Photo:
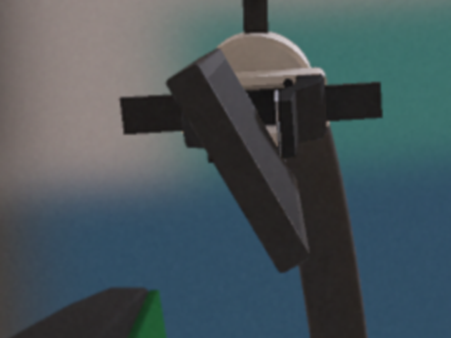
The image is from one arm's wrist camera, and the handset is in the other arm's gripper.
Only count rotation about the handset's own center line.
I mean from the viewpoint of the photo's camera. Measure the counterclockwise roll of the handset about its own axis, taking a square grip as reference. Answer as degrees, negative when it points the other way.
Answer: +25

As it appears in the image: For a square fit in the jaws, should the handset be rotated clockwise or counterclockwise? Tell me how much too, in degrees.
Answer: Clockwise, 25 degrees

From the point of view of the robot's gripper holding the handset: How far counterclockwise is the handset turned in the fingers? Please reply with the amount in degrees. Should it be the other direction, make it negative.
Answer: -25

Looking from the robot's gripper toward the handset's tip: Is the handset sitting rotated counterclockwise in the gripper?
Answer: No
